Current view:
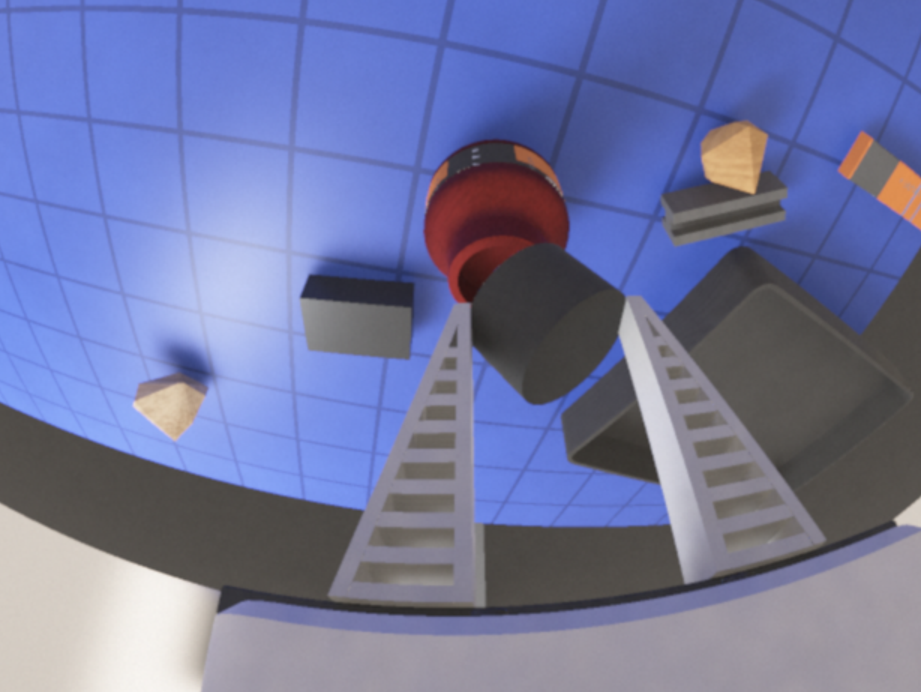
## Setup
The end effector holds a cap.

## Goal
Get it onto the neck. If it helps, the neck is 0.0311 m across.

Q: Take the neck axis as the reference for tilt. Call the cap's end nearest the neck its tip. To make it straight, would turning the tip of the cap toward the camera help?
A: No
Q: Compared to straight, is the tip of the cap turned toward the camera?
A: Yes
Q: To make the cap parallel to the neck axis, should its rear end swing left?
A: Yes
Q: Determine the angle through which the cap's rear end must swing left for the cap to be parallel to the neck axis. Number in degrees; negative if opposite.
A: 34.2
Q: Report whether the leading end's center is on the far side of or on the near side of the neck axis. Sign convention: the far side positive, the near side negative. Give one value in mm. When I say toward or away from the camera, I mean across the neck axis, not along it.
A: -3
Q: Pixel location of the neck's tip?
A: (501, 281)
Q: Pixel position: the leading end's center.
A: (520, 300)
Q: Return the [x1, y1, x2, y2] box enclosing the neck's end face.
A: [450, 239, 551, 319]
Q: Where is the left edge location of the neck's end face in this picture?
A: (450, 286)
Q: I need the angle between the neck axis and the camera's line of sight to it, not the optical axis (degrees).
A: 38.6
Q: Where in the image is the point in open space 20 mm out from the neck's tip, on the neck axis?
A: (505, 329)
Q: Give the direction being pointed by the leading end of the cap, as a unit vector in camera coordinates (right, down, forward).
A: [-0.59, -0.49, 0.64]
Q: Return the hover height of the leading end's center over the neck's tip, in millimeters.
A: 13
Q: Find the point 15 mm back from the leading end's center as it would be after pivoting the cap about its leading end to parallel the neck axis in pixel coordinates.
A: (525, 340)
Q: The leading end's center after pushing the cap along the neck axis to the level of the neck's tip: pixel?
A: (516, 271)
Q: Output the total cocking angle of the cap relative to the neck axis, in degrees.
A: 34.9
